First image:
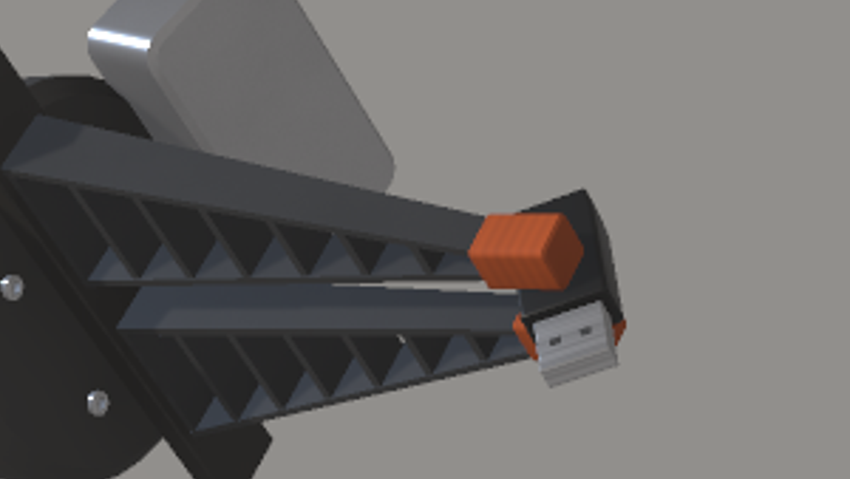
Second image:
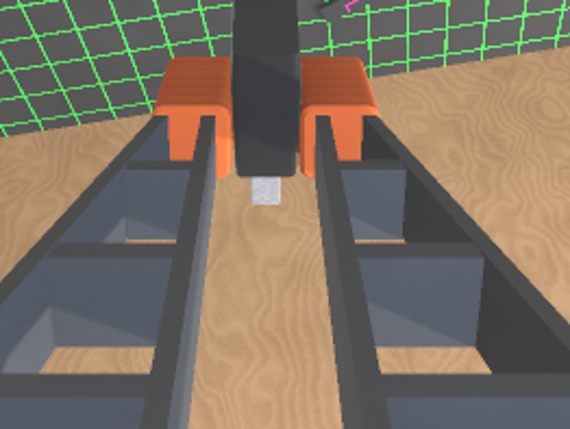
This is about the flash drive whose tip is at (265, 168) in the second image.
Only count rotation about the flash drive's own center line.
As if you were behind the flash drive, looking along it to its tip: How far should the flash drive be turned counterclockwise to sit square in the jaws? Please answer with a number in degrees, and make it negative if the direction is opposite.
-1

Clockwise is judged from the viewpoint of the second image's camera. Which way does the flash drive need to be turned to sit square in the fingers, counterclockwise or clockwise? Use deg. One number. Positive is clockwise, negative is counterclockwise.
1
